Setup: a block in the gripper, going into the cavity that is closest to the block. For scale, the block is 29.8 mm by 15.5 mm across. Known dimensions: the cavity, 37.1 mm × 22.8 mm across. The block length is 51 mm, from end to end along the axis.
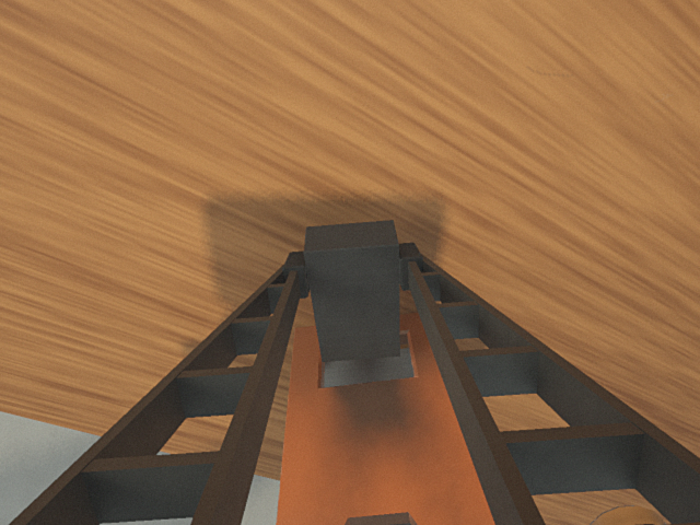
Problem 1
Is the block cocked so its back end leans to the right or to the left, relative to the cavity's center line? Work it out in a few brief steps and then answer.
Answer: Leading end at (360, 344)
50 mm back along its center line: (350, 238)
If it were straight, that would be at (340, 241)
The difference has a component of 11.0 px to the right
At about 3.07 px/mm, that's 11.0 / 3.07 = 3.6 mm
Its back end leans asin(3.6 / 50) = 4° that way, so its leading end points to the left
Answer: Right
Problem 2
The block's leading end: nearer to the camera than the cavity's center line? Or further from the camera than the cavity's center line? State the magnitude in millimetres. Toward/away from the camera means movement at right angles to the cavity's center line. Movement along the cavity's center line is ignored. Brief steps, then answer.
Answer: Leading end at (360, 344), cavity at (365, 357)
Gap along the axis ≈ 9.3 mm
Pushed straight in, it lands at (363, 360)
Its miss has a component of 1.8 px nearer to the camera
Scale that way ≈ 1.91 px/mm
Offset = 1.8 / 1.91 = 0.9 mm
Answer: Nearer, 0.9 mm
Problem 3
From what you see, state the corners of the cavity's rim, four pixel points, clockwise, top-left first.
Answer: (321, 342), (407, 331), (415, 375), (320, 386)
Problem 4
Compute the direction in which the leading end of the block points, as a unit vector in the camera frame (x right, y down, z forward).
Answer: [0.08, 0.81, 0.59]
